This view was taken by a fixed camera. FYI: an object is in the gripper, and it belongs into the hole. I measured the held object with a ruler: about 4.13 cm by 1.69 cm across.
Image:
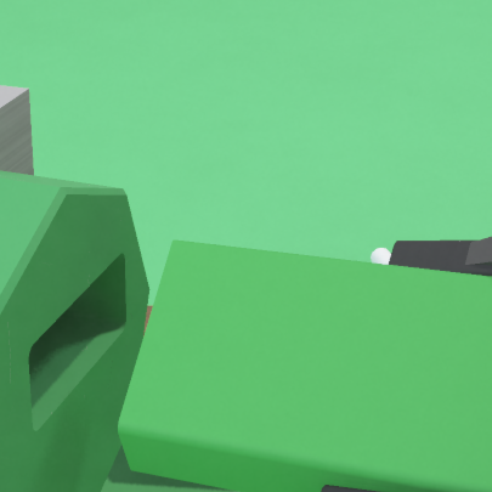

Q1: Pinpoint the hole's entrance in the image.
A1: [81, 337]
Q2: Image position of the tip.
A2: [153, 352]
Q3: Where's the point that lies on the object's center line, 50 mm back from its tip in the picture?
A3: [442, 397]
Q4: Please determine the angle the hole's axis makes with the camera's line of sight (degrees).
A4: 68 degrees
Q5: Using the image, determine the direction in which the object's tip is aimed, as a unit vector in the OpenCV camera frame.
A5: [-0.91, -0.11, 0.39]
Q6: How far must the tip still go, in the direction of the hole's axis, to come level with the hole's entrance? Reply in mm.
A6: 14.6 mm
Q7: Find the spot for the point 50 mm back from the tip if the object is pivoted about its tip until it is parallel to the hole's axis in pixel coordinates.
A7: [438, 412]
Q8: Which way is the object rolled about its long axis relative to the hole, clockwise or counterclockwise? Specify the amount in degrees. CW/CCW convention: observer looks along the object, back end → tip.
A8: Counterclockwise, 28 degrees
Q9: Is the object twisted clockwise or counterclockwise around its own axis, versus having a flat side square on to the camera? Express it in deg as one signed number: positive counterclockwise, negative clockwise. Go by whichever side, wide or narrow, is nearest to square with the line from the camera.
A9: -30
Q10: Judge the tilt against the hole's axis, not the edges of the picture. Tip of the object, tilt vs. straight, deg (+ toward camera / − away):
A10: 5°
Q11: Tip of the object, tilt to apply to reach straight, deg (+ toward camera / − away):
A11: -5°
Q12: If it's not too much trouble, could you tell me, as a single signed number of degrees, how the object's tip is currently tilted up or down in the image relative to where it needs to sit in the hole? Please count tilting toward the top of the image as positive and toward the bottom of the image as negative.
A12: -3°
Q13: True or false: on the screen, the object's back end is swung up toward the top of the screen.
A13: True
